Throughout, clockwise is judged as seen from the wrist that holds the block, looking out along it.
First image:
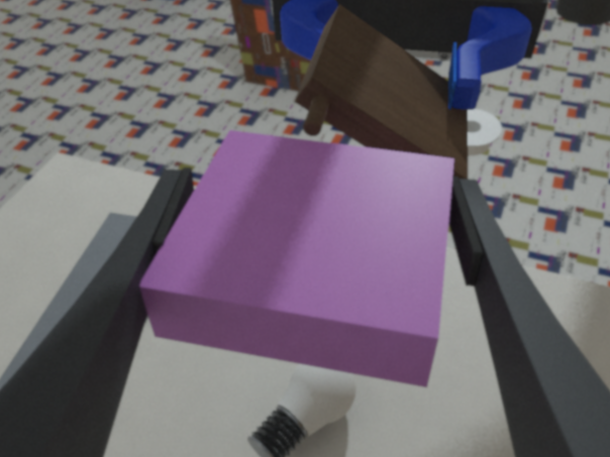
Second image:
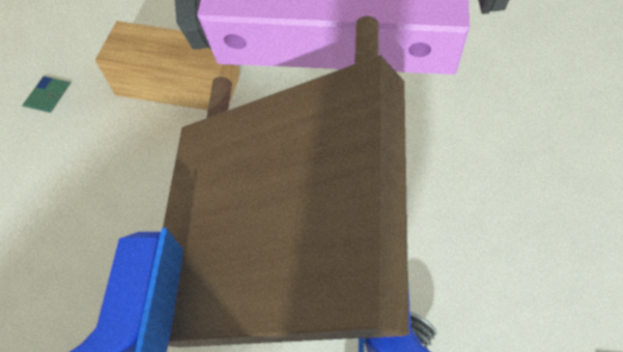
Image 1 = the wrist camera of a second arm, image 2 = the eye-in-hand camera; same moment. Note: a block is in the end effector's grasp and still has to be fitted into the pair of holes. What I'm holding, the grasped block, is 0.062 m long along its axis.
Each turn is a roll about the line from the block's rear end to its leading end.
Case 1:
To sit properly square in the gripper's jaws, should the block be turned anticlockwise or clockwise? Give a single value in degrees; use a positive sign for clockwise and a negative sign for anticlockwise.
32
